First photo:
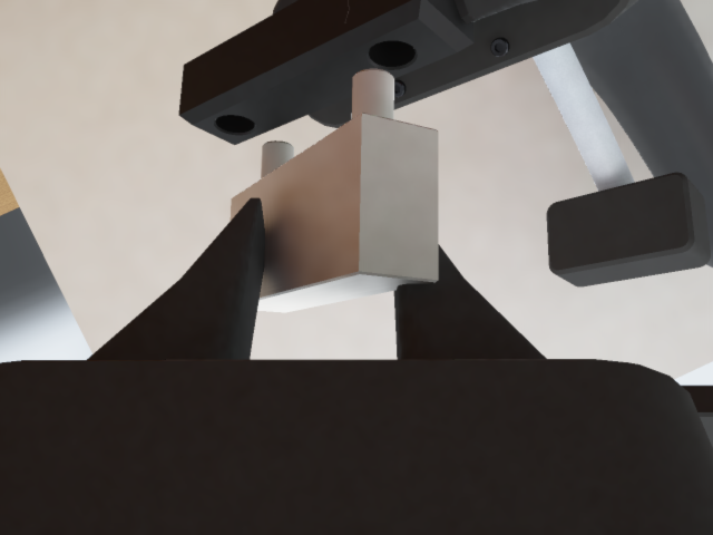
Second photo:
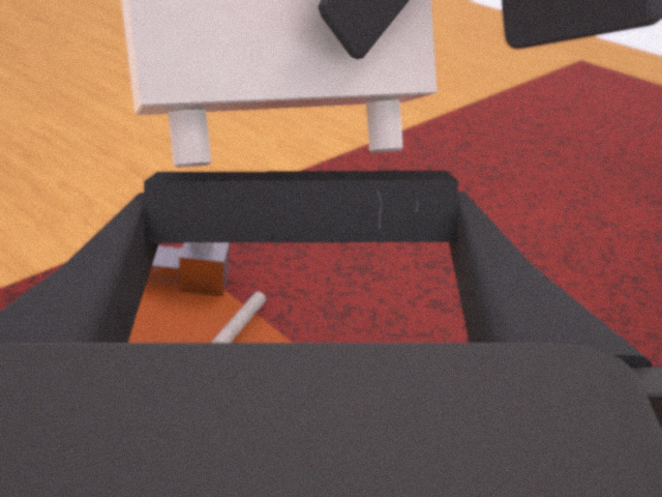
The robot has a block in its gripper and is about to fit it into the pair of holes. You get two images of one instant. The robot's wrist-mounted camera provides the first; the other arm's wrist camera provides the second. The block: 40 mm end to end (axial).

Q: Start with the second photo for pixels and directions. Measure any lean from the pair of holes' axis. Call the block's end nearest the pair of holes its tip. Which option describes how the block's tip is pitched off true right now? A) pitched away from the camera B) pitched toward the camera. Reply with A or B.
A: A
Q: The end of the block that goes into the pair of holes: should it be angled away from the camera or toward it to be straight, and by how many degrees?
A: Toward the camera, 5°
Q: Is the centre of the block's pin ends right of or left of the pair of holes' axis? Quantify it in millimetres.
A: Left, 1 mm
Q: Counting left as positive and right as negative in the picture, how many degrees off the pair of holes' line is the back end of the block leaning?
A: 5°
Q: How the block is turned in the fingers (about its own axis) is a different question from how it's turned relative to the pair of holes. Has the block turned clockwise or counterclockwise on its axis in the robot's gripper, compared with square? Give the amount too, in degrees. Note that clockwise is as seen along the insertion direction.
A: Clockwise, 30 degrees
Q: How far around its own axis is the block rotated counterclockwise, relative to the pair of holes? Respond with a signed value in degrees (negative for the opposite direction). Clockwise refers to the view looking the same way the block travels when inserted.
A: 21
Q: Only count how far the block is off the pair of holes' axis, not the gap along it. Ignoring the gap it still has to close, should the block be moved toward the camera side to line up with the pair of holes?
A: No
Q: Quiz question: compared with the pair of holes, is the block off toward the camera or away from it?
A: Toward it
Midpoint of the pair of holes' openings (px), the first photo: (306, 93)
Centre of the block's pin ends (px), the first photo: (319, 115)
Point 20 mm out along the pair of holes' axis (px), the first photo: (302, 179)
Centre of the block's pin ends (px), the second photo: (294, 158)
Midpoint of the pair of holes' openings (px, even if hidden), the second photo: (296, 173)
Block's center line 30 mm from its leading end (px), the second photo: (282, 21)
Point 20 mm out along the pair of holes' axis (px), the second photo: (296, 87)
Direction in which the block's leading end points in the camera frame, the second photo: [0.08, 0.99, 0.12]
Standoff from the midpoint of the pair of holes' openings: 3 mm
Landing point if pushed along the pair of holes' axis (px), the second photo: (294, 171)
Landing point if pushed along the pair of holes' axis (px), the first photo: (320, 103)
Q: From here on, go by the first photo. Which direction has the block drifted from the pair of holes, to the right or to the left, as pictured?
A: It has drifted to the right.
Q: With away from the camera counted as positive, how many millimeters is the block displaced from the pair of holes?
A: 4 mm
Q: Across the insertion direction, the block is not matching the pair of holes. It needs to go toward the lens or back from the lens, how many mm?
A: Toward the lens, 4 mm.
